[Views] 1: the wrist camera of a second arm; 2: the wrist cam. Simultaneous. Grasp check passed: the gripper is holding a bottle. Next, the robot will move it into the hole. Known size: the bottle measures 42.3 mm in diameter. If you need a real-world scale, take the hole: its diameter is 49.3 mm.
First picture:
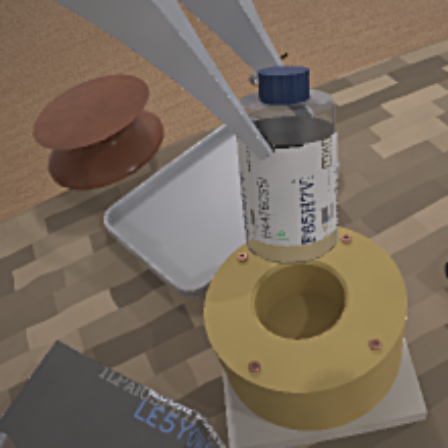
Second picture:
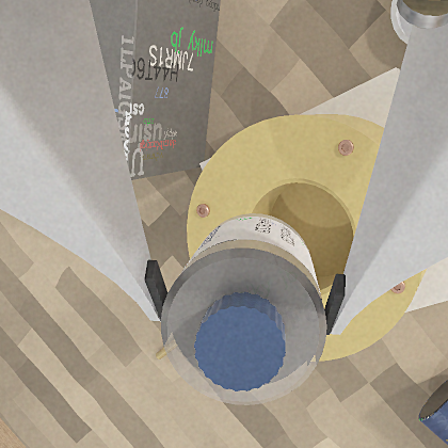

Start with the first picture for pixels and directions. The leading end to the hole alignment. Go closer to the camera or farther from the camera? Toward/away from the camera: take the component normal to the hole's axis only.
Farther
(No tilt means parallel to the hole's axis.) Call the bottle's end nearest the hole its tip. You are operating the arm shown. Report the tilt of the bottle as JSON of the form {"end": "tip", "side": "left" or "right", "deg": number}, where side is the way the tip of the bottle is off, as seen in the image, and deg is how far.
{"end": "tip", "side": "left", "deg": 6}
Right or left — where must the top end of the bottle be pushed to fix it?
It must be pushed to the left.
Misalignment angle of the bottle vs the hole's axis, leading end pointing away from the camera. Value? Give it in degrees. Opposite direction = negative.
-19
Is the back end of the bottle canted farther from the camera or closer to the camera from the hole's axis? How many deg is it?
Farther, 19°
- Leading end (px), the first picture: x=292, y=242
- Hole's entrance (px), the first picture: x=299, y=297
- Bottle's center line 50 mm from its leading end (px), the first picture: x=286, y=139
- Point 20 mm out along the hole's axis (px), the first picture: x=295, y=275
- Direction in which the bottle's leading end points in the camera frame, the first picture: [0.03, 0.90, 0.43]
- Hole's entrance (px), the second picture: x=297, y=240
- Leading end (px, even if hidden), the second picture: x=254, y=270
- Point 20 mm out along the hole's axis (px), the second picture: x=281, y=250
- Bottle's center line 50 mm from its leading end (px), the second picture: x=246, y=311
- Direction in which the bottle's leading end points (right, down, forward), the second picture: [0.02, -0.29, 0.96]
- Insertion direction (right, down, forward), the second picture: [0.36, -0.31, 0.88]
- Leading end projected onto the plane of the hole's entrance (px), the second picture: x=295, y=244
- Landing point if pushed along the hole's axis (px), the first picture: x=302, y=299
